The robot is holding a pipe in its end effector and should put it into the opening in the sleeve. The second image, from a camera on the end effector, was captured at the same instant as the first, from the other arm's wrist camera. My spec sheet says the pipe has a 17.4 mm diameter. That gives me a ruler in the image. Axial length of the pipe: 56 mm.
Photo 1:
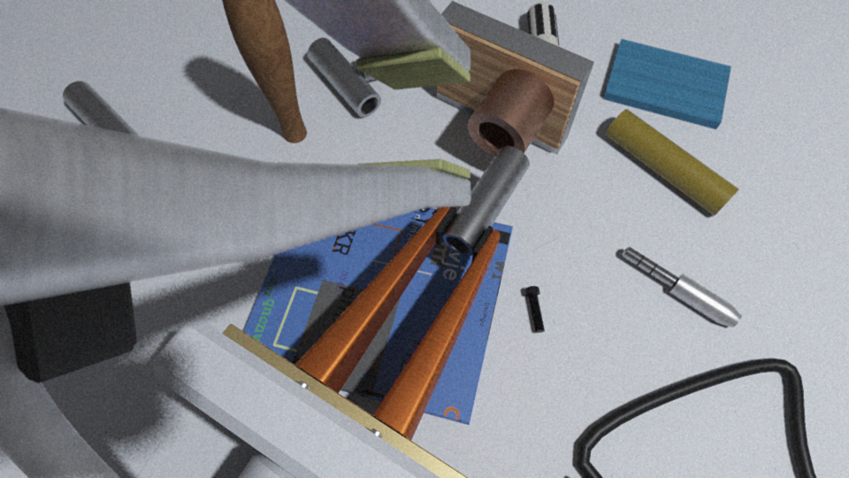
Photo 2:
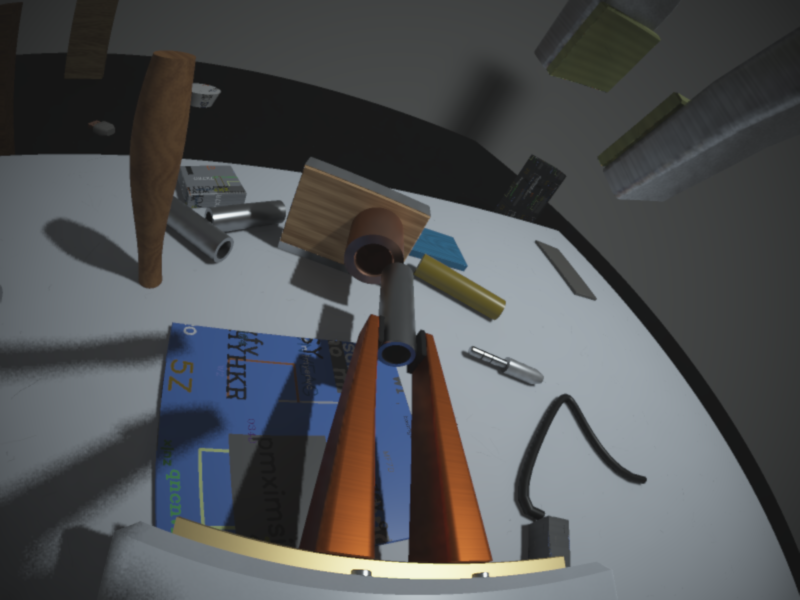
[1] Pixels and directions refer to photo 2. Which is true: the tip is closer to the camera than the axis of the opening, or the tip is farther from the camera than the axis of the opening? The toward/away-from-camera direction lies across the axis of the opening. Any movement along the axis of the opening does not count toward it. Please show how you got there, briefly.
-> Photo 2: tip at [397, 275], opening at [373, 260]
Photo 1: tip at [514, 158], opening at [495, 137]
Let g be the gap along the axis, d the offset away from photo 2's camera, and s the offset to the right in photo 2
s ≈ 13.2 mm
In photo 2 it looks 6.8 mm out along the axis: 0.56 g + 0.83 d - 0.05 s = 6.8
In photo 1 it looks 3.1 mm out along the axis: 0.83 g + 0.45 d - 0.32 s = 3.1
Solving: g = 6.2 mm, d = 4.8 mm
Final answer: farther
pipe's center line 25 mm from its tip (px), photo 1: [490, 195]
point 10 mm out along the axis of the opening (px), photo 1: [486, 151]
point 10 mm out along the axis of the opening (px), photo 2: [372, 271]
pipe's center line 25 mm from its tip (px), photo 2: [396, 306]
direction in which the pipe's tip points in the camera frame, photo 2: [0.00, -0.64, 0.77]
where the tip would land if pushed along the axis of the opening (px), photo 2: [397, 269]
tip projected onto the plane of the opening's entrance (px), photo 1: [520, 149]
